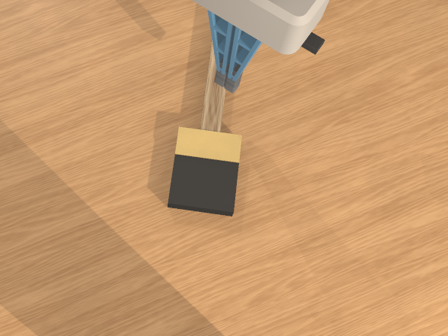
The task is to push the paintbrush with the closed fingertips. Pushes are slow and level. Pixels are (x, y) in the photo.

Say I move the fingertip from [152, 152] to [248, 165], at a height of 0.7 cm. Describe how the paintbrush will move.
It slides, and turns counterclockwise by about 35° (seen from above).
